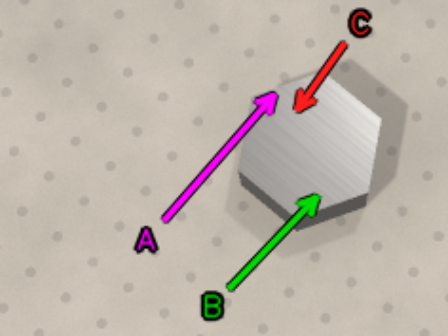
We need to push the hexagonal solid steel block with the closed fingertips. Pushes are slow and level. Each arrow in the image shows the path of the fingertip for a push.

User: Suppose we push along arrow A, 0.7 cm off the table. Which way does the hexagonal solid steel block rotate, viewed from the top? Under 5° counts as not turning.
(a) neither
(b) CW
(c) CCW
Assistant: b
